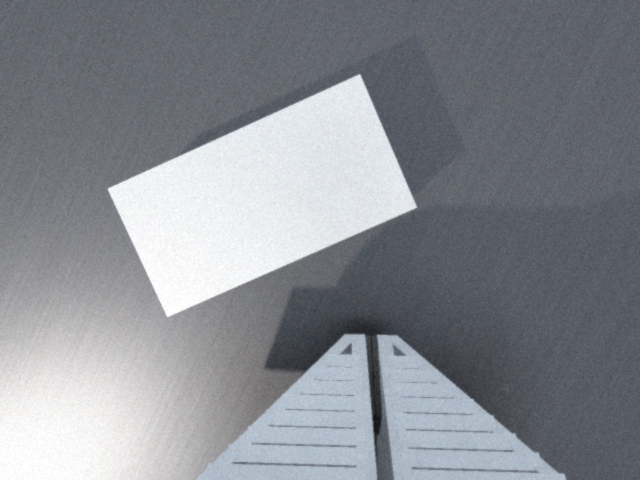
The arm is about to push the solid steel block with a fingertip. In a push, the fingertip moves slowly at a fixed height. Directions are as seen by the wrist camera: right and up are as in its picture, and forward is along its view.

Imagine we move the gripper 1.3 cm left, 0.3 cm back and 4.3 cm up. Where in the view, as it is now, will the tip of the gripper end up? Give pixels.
[316, 160]

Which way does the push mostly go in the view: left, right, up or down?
up

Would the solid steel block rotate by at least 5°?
Yes.
